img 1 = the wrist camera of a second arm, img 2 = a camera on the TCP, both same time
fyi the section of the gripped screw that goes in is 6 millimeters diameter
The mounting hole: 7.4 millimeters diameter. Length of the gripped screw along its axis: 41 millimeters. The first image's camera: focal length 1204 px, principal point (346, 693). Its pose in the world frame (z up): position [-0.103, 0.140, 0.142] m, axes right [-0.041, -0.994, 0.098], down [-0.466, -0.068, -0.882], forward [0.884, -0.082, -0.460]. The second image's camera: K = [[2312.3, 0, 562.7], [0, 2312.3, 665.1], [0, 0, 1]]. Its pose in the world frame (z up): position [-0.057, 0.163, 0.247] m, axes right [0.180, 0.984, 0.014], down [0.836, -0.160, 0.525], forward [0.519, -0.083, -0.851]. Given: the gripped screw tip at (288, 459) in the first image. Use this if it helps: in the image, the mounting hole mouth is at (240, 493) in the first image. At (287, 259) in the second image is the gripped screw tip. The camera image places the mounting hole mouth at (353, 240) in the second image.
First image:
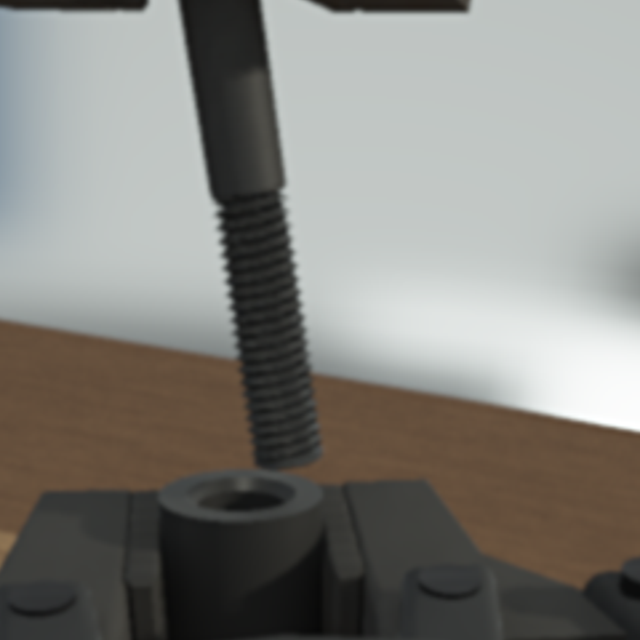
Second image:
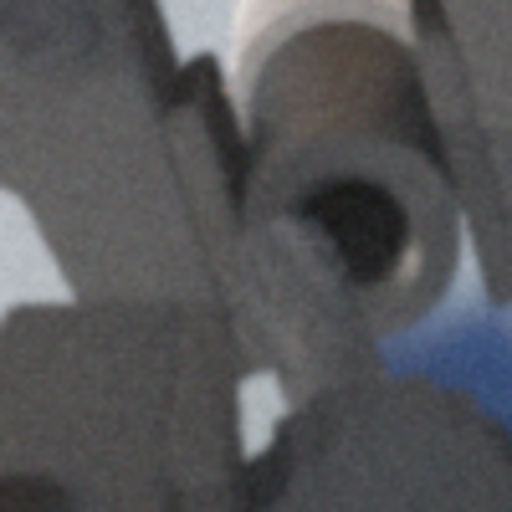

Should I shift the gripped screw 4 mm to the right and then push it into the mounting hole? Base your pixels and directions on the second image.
No. Swing the gripped screw's rear end 8° to the left, pivoting on its tip. Then make that move, and slide it straight in.
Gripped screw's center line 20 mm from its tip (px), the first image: (249, 198)
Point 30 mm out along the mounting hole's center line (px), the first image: (227, 92)
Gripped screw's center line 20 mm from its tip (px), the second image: (337, 388)
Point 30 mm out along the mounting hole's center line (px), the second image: (367, 447)
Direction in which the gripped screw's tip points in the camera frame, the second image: [-0.23, -0.49, 0.84]
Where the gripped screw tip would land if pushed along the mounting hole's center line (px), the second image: (287, 241)
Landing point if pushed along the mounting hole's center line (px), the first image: (289, 496)
